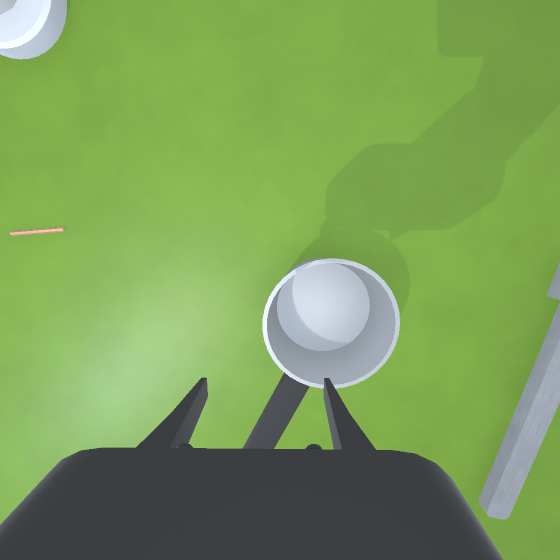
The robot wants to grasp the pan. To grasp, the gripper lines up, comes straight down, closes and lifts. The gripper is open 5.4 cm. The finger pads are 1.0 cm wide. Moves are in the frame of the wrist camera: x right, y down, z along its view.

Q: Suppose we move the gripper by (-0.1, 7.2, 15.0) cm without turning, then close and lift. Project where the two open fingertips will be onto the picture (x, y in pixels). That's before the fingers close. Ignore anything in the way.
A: (243, 407) and (299, 408)

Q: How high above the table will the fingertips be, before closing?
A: 2.9 cm

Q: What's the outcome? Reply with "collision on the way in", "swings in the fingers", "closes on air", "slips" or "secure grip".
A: swings in the fingers

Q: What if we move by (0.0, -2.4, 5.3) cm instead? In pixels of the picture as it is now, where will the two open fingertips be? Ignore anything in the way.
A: (226, 320) and (311, 320)

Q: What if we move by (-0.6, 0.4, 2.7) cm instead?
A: (208, 377) and (305, 378)

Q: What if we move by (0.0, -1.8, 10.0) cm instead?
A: (237, 320) and (305, 320)

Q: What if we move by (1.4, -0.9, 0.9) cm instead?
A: (240, 362) and (350, 363)

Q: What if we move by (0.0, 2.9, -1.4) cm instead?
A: (199, 467) and (328, 469)

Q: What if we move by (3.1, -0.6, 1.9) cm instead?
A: (275, 362) and (378, 363)

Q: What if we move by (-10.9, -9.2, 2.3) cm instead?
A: (15, 201) and (113, 201)

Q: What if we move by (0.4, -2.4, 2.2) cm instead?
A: (225, 327) and (325, 327)
